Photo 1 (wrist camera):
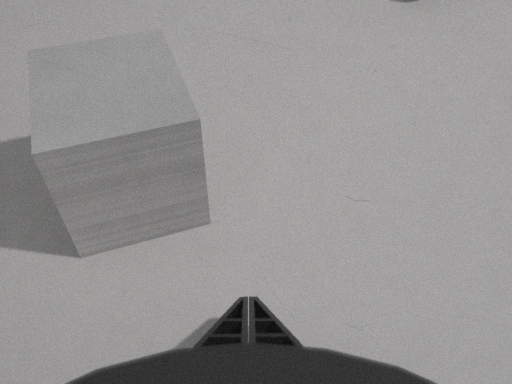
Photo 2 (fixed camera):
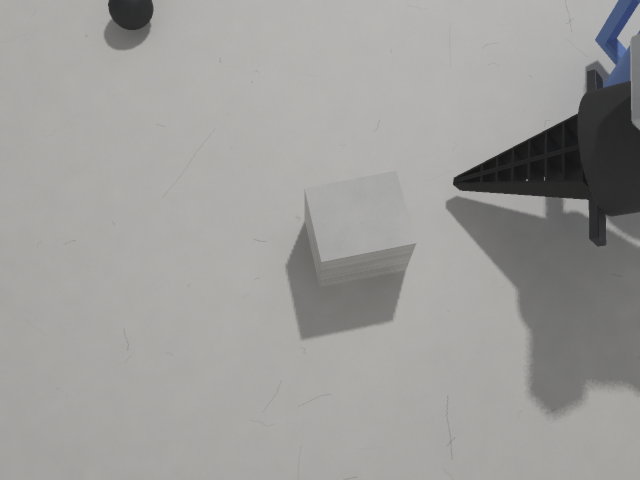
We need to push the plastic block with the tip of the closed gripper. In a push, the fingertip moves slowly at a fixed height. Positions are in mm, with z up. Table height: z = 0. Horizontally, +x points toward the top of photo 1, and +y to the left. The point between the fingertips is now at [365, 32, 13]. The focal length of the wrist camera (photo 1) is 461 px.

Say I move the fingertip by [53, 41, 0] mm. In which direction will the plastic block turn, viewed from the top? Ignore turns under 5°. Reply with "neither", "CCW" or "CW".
neither
